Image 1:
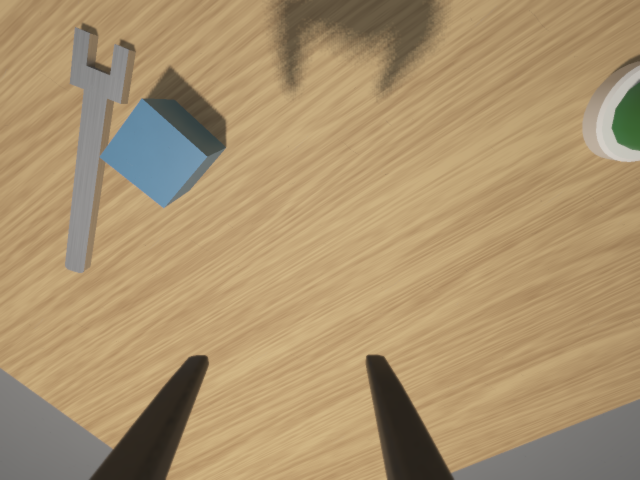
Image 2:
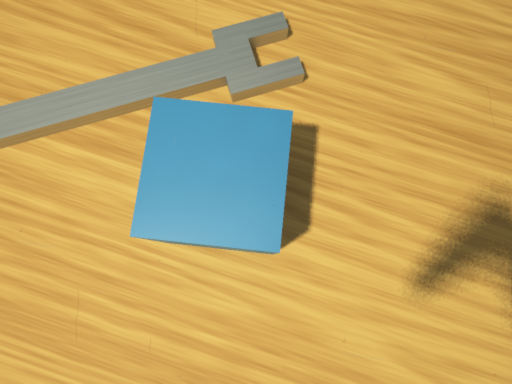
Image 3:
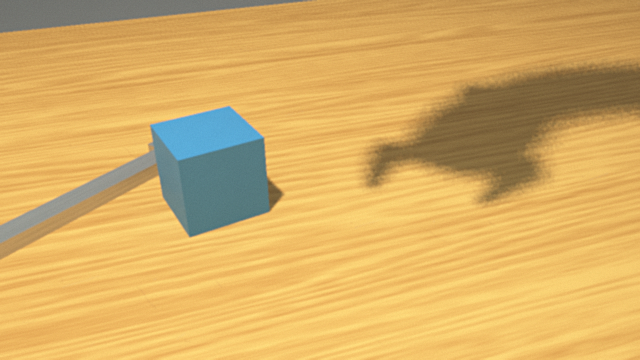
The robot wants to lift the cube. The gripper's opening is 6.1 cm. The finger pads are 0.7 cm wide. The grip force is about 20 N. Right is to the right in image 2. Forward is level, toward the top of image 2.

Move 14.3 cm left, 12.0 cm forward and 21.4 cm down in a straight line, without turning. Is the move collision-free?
Yes
